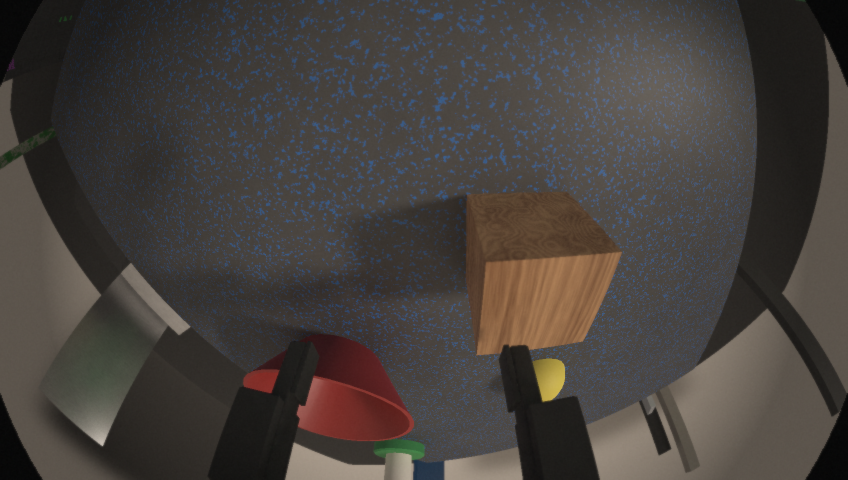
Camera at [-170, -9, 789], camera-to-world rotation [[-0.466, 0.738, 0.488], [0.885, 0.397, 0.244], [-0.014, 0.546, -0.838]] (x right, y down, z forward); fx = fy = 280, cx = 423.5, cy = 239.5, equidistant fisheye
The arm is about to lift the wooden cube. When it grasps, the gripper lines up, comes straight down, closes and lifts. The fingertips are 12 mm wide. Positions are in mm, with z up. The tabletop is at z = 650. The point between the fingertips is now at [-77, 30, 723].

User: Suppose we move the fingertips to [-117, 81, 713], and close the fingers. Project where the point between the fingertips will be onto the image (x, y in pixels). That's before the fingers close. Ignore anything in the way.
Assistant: [550, 315]

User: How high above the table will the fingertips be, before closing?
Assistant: 63 mm

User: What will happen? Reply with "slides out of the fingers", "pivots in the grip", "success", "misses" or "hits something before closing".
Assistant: misses

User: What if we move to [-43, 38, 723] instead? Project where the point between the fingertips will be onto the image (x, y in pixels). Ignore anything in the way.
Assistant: [390, 389]

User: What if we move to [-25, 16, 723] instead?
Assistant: [340, 389]

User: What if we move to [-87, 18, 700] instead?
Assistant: [393, 292]

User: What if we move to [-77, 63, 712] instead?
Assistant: [468, 352]

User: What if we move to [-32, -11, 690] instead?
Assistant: [312, 319]

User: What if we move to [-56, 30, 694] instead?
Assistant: [392, 329]

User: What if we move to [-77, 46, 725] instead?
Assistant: [439, 368]
